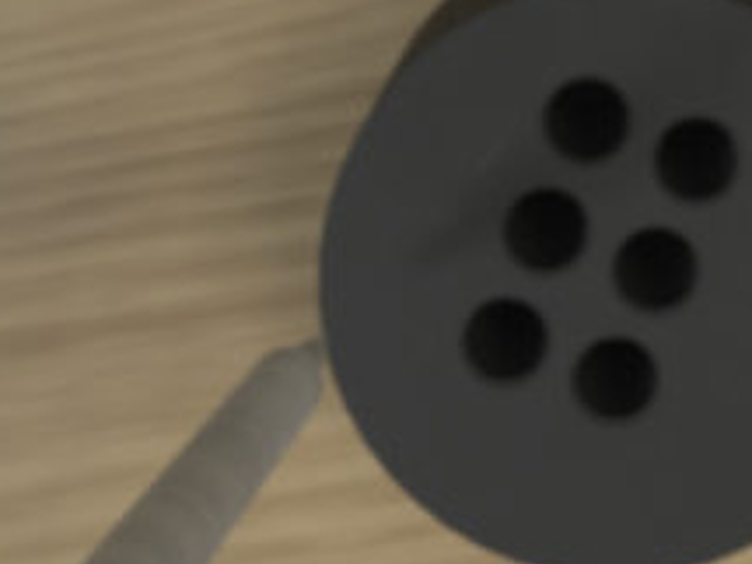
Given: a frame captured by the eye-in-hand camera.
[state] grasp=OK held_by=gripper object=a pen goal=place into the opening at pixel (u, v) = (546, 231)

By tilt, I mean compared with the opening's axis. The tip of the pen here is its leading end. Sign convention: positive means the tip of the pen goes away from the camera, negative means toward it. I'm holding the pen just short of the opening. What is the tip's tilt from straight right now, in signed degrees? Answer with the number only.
4
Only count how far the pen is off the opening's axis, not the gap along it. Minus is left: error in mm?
-24.5 mm
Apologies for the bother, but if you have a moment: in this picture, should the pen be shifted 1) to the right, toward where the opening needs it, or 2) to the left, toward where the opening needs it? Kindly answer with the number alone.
1
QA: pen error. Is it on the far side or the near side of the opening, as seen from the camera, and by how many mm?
Far side, 14.8 mm
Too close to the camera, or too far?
Too far.
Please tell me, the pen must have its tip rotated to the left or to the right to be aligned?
To the left.
